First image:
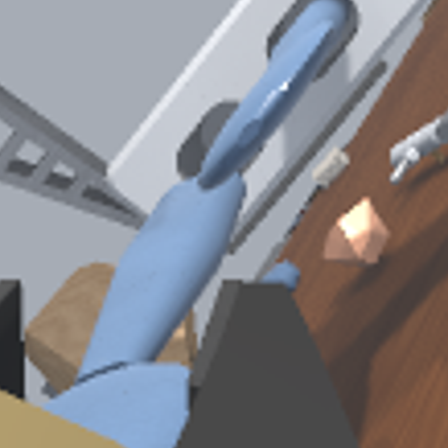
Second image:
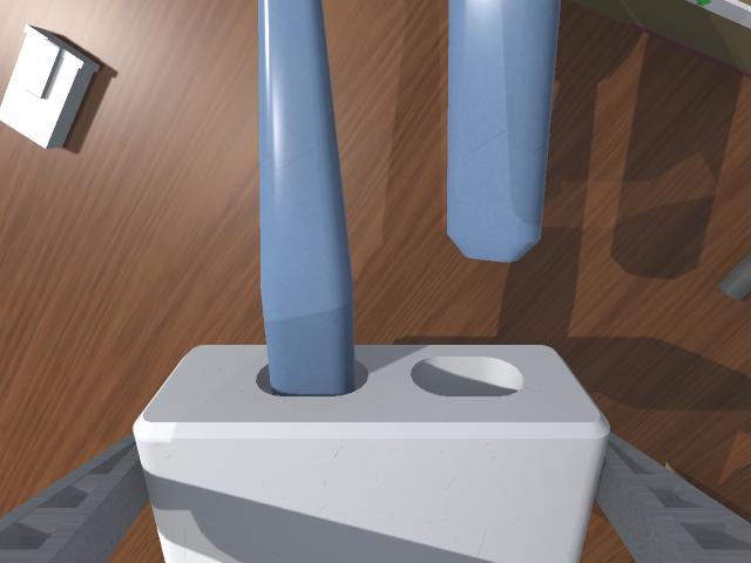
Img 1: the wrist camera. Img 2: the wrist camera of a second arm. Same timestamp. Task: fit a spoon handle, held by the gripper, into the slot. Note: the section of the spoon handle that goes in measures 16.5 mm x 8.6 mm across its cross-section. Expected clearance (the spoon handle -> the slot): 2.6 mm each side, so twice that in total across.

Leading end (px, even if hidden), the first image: (206, 194)
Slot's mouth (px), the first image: (221, 148)
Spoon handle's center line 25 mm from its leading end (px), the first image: (191, 222)
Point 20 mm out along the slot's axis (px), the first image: (207, 168)
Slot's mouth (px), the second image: (466, 375)
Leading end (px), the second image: (491, 256)
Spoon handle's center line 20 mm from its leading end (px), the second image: (496, 140)
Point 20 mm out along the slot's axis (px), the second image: (475, 279)
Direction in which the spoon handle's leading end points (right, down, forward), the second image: [0.05, 0.93, 0.35]
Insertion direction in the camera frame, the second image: [0.00, 0.93, 0.37]
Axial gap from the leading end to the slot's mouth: 23.5 mm
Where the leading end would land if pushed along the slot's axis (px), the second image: (480, 367)
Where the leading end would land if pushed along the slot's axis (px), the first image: (222, 169)
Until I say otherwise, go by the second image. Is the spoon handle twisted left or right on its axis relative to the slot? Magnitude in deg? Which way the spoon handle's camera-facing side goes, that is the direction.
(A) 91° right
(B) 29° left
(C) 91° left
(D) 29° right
B
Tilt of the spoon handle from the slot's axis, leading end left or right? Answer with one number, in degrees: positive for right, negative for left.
+3
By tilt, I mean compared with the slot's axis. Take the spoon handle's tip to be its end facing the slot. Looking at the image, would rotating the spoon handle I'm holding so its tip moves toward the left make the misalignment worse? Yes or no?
No
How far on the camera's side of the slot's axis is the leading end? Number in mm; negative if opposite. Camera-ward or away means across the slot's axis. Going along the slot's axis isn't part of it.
-3.5
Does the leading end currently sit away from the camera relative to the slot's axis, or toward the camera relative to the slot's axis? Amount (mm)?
3.5 mm away
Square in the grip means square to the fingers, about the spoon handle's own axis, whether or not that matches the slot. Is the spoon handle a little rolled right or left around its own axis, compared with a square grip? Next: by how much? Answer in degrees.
22° right
